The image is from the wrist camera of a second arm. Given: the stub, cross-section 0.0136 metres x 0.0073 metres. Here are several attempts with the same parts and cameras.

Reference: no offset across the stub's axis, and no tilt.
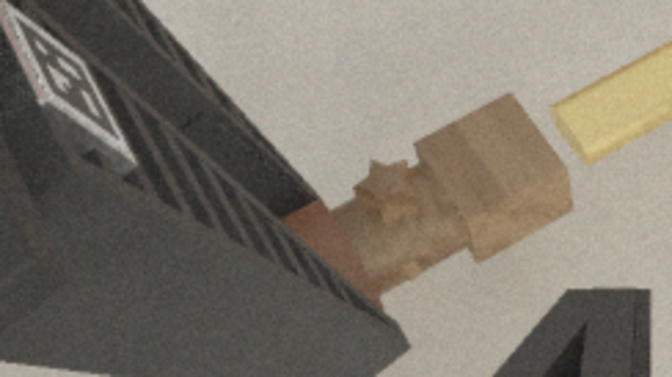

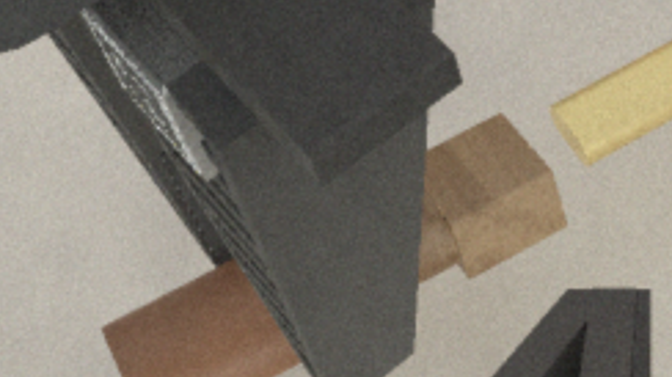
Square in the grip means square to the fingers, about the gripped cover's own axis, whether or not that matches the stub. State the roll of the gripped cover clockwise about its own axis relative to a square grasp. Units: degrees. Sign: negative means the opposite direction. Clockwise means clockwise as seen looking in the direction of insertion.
-15
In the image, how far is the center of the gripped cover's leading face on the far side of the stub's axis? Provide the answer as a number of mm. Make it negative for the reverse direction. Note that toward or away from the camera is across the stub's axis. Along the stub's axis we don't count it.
-1.2
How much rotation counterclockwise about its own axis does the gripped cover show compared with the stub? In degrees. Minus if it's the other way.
14
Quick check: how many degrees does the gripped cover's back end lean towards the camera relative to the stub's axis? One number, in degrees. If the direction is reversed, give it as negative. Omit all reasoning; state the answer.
1
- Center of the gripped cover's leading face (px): (534, 168)

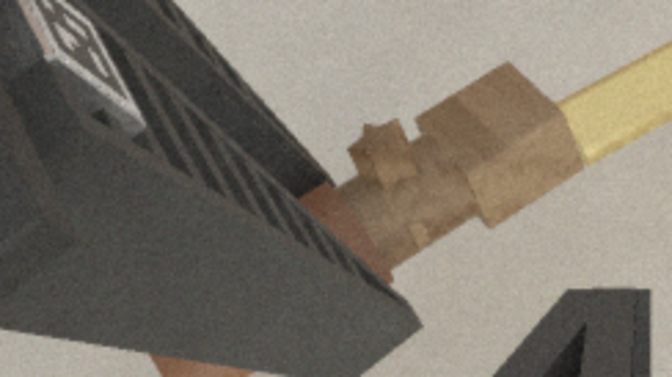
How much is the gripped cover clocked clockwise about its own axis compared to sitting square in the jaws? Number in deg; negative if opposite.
-15
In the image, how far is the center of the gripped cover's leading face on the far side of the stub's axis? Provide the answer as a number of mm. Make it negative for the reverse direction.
-6.7
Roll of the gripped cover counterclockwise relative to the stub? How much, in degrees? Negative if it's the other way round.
16
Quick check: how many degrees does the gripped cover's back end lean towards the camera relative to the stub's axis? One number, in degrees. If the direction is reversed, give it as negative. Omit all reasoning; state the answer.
0
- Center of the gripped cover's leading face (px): (546, 113)

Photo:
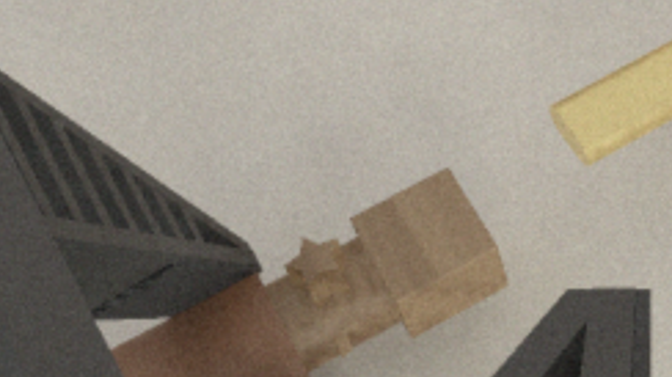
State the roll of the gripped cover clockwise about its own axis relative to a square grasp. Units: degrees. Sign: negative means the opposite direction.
-25
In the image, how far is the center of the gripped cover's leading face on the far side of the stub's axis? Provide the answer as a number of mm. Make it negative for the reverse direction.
9.3
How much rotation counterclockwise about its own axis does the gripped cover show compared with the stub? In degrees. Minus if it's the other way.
0
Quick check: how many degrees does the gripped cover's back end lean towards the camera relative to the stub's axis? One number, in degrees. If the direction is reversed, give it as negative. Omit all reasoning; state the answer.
-2
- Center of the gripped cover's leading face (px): (478, 225)

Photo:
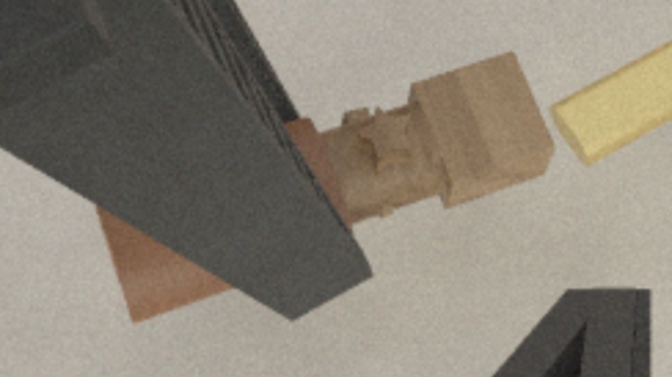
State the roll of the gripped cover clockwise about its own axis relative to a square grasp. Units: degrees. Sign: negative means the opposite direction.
19
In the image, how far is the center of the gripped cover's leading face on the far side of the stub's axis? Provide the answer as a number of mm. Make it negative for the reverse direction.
6.1
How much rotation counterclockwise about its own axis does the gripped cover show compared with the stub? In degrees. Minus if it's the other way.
-19
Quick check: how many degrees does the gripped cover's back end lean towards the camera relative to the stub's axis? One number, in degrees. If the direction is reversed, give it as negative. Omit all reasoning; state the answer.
3
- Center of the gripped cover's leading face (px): (529, 112)

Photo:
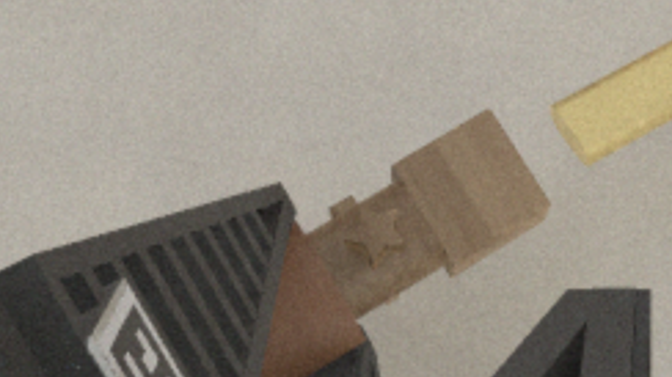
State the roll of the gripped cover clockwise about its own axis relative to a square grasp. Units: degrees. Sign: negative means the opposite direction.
-26
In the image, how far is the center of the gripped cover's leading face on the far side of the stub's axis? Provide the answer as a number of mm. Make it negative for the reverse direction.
0.2
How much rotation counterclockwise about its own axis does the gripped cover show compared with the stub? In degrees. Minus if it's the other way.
-23
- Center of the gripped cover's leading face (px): (517, 164)
